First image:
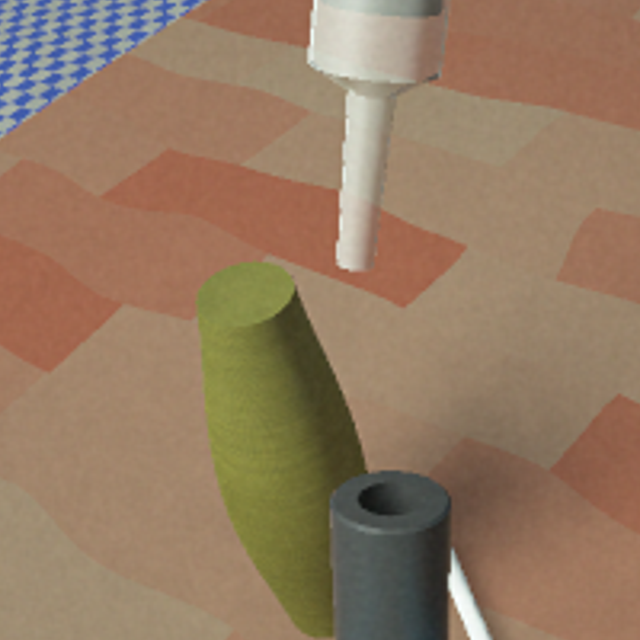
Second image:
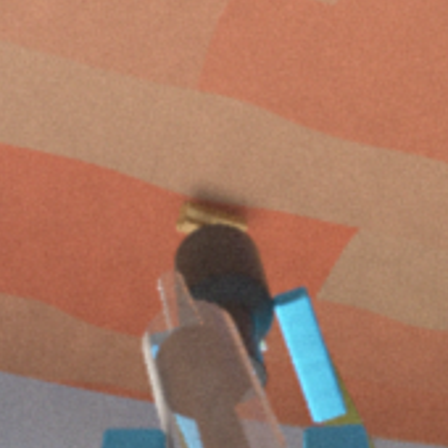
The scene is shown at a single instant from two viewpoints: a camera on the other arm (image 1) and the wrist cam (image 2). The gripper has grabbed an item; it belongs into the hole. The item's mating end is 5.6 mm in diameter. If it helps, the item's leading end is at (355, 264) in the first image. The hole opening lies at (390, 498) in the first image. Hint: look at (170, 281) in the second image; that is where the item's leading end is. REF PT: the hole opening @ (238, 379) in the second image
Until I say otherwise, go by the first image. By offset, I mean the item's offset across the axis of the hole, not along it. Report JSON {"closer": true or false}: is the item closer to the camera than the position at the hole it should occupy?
{"closer": false}

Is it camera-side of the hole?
No.

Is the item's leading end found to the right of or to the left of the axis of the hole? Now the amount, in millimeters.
3.5 mm left

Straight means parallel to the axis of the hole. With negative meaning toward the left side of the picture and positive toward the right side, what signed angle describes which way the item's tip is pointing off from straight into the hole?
-6°
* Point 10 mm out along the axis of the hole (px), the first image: (389, 410)
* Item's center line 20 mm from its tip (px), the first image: (371, 104)
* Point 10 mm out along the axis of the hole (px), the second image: (243, 404)
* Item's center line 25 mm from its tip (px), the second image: (191, 343)
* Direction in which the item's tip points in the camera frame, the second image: [-0.24, -0.22, 0.95]
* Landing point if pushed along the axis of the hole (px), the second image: (168, 252)
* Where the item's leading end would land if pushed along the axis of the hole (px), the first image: (357, 364)
